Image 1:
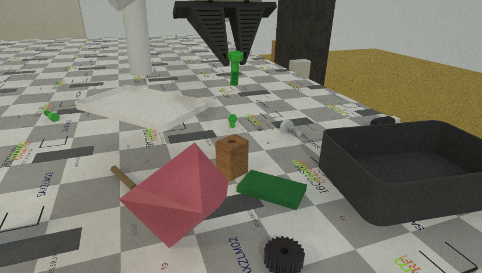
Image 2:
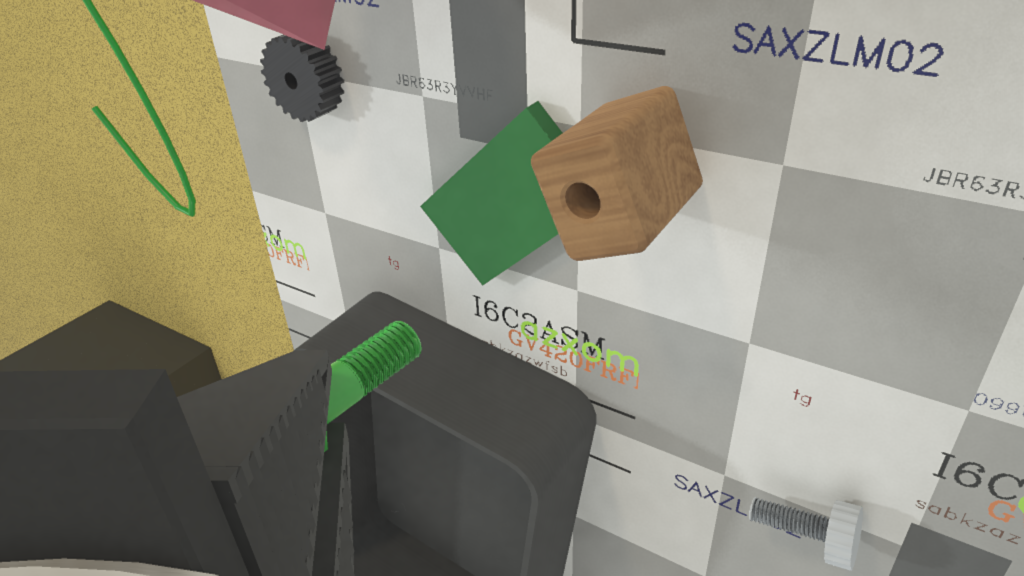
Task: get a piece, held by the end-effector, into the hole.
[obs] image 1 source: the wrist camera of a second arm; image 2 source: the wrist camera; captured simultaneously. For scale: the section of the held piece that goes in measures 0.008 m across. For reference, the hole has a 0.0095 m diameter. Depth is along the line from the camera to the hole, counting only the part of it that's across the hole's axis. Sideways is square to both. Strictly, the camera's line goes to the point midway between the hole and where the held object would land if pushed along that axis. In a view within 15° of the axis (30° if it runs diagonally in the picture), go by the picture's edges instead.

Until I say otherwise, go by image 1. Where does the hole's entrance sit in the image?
(232, 140)
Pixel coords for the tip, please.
(234, 84)
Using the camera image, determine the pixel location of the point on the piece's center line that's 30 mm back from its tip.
(235, 53)
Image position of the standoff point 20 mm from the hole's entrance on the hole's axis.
(232, 123)
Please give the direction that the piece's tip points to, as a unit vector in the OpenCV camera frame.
[-0.06, 0.85, 0.52]
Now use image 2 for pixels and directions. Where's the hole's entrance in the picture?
(580, 202)
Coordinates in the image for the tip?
(406, 338)
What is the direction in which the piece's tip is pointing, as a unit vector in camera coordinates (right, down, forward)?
[0.62, -0.46, 0.64]
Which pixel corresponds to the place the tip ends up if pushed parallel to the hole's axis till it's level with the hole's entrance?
(566, 200)
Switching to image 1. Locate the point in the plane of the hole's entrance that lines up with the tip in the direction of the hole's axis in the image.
(233, 142)
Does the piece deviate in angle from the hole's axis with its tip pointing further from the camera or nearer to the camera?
Further
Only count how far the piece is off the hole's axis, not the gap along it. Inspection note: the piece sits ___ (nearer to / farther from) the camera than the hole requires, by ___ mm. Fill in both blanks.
Nearer to, 3.4 mm
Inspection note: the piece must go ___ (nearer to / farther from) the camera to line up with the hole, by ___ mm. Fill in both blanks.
Farther from, 3.4 mm
